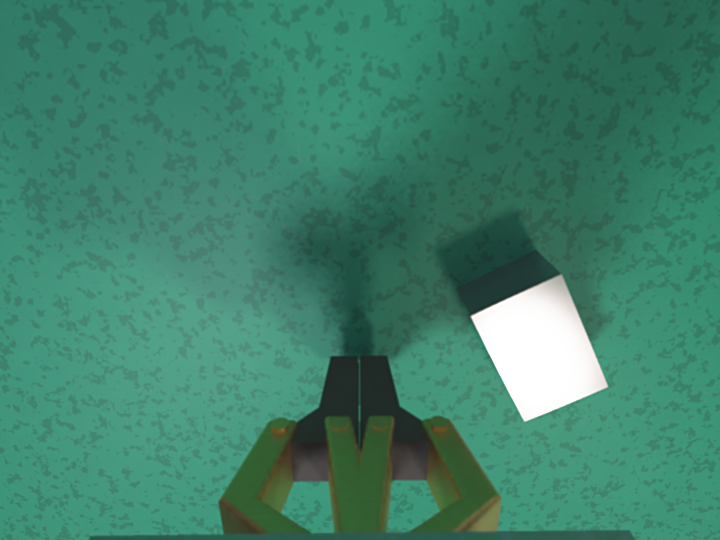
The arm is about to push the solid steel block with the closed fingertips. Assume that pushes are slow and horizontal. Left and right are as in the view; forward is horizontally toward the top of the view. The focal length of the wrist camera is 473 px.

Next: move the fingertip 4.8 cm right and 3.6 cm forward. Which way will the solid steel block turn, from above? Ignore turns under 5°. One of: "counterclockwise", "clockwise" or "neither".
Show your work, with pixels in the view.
The push goes from (359, 372) to (516, 271).
In the view, it goes mostly right.
The center of mass is at (530, 335).
The push's line passes above the center of mass.
Pushing right, above the center of mass, turns it clockwise.
Answer: clockwise

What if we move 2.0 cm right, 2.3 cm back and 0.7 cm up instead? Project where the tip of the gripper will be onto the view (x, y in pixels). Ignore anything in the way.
(417, 439)
